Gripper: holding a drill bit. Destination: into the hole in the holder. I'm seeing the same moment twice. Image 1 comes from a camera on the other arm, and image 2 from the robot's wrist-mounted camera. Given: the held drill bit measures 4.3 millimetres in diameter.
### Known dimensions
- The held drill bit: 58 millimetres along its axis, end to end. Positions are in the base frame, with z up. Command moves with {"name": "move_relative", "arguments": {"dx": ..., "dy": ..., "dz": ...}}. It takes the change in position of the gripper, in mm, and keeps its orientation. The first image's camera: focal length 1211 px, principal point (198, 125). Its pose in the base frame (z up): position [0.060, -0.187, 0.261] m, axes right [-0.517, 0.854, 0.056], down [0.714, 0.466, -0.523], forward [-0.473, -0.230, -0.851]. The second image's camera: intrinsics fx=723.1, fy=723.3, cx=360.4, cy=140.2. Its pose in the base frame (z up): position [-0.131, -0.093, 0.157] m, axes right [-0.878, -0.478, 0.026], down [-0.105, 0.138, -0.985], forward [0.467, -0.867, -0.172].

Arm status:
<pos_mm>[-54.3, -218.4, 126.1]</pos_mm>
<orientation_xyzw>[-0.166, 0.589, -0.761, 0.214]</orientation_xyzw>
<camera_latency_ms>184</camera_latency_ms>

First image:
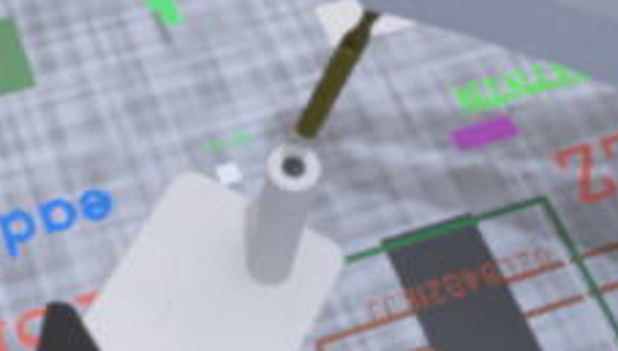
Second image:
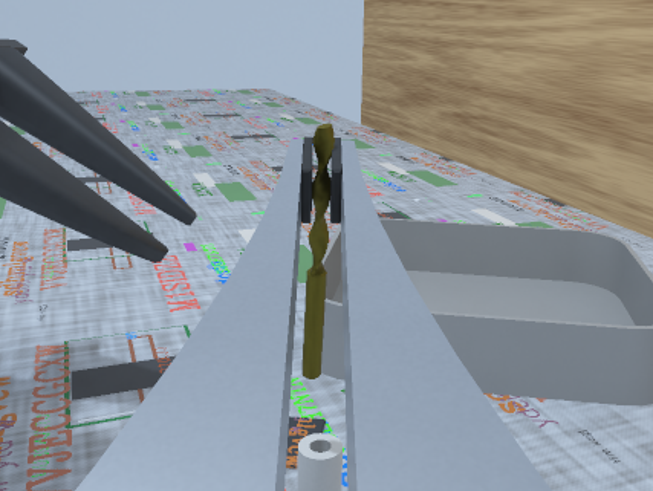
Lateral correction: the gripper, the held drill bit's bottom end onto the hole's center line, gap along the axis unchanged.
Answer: {"name": "move_relative", "arguments": {"dx": -2.0, "dy": -1.1, "dz": 0.0}}

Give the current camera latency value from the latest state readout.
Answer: 184 ms
